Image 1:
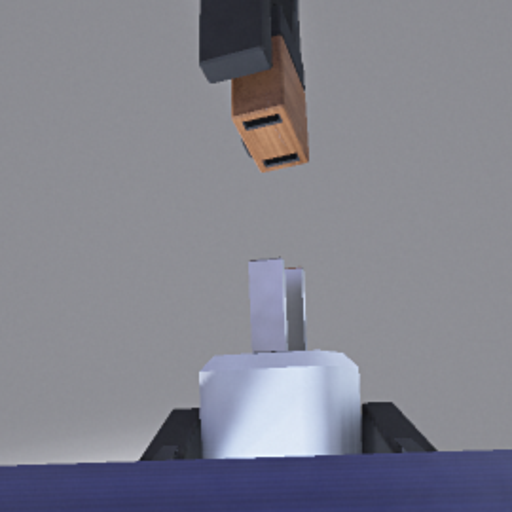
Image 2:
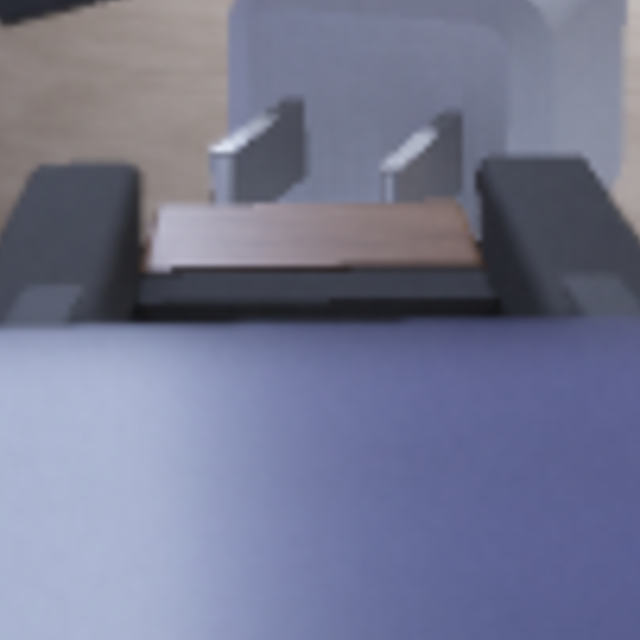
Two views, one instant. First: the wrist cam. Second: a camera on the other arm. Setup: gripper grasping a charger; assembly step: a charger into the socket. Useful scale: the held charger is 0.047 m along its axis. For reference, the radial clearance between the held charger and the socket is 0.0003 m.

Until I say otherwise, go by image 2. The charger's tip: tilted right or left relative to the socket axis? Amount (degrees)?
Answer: left, 20°
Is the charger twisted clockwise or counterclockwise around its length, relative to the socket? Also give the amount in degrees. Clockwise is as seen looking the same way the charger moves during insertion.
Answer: counterclockwise, 2°
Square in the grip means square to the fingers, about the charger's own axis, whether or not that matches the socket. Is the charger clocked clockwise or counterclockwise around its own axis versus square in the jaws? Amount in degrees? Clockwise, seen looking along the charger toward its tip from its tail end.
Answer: counterclockwise, 18°
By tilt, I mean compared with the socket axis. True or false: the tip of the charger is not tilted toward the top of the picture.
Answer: True
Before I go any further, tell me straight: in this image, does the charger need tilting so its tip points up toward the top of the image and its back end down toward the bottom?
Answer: Yes
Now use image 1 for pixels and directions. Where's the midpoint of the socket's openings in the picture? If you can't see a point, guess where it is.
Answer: (272, 142)
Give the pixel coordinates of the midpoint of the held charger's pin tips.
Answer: (277, 263)
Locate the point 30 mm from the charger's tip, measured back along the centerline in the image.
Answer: (283, 424)
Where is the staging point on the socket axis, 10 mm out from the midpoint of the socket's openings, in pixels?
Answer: (273, 183)
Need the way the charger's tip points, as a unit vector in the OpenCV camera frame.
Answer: [-0.04, -1.00, 0.06]
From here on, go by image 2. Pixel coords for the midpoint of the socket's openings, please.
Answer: (309, 291)
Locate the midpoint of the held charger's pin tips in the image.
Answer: (302, 204)
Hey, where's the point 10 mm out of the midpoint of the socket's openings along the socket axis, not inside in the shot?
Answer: (306, 257)
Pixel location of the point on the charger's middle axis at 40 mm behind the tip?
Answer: (459, 73)
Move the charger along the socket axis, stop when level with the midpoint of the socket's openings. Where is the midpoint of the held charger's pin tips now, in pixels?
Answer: (308, 292)
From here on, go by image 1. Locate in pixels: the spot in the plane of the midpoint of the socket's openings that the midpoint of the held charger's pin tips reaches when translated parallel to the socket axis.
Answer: (272, 141)
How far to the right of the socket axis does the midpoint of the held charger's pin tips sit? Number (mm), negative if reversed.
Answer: 0.0
